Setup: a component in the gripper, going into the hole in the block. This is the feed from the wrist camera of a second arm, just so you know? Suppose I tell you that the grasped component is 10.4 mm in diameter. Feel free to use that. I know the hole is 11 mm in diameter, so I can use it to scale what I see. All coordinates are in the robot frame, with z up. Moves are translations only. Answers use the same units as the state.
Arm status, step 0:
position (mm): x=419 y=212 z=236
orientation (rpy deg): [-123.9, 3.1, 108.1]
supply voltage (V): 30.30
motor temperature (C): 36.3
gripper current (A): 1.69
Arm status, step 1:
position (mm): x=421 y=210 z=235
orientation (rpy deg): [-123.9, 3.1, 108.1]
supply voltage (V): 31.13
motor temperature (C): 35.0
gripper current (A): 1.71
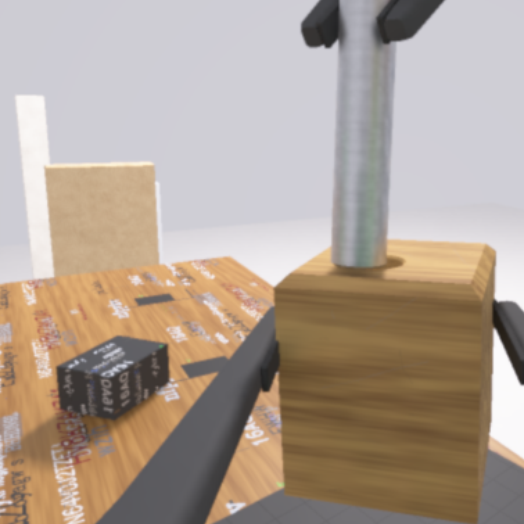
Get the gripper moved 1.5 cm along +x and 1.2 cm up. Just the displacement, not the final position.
x=15 y=0 z=12
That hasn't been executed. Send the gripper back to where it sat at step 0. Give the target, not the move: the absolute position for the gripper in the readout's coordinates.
x=419 y=212 z=236
